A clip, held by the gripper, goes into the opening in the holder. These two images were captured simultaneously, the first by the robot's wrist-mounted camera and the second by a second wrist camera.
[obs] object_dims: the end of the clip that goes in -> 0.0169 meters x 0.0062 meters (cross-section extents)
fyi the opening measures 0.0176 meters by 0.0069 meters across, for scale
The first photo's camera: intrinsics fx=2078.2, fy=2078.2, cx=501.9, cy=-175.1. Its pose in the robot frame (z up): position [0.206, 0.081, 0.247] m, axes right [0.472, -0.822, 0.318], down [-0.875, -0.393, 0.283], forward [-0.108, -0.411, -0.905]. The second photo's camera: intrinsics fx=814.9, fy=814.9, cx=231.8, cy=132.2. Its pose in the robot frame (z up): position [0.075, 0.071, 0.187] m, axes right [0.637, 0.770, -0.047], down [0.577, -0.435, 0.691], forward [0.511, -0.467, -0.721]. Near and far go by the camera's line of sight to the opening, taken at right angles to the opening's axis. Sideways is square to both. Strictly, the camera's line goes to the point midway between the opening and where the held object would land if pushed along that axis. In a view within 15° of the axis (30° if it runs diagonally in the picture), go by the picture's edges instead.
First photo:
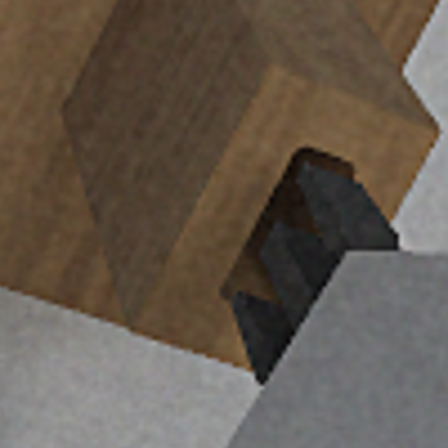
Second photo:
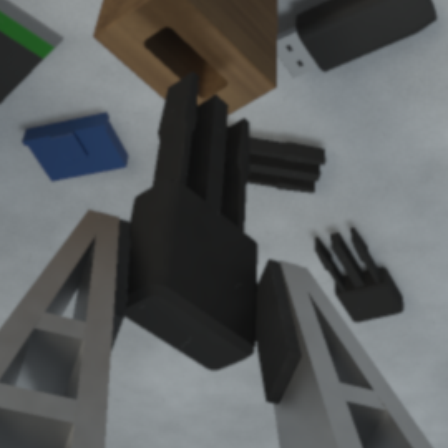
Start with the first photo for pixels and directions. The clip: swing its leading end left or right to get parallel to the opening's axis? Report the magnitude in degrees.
0°
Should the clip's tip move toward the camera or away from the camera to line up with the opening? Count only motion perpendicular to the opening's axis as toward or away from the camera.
away
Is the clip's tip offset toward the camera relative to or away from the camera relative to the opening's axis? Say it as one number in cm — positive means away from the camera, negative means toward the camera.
-0.51
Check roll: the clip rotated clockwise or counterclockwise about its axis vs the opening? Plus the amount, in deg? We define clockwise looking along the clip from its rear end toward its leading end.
1° counterclockwise
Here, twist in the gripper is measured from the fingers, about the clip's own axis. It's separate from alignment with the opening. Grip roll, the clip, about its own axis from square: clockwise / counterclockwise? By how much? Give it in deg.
29° clockwise
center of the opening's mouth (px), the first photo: x=287, y=231
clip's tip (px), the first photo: x=296, y=244
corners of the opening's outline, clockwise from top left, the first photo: x=299, y=142, x=360, y=165, x=276, y=319, x=215, y=298
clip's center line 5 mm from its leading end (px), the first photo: x=308, y=270
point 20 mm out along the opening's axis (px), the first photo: x=338, y=335
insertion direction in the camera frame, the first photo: [-0.32, -0.28, 0.91]
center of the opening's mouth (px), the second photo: x=186, y=64
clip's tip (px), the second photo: x=209, y=105
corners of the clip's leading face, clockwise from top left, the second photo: x=166, y=88, x=192, y=71, x=250, y=122, x=224, y=138
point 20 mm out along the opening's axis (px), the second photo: x=176, y=138
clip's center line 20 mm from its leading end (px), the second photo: x=200, y=189
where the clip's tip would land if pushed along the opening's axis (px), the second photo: x=213, y=65
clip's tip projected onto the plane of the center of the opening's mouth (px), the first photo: x=269, y=190
